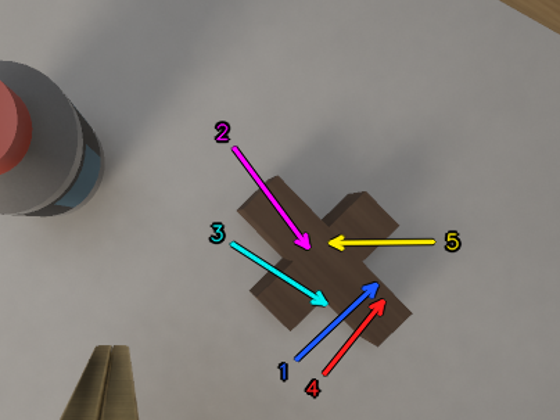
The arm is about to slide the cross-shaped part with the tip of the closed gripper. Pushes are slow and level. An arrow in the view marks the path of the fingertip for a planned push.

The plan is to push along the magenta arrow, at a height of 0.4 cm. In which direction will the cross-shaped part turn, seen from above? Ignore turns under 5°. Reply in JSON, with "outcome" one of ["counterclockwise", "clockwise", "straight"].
{"outcome": "straight"}
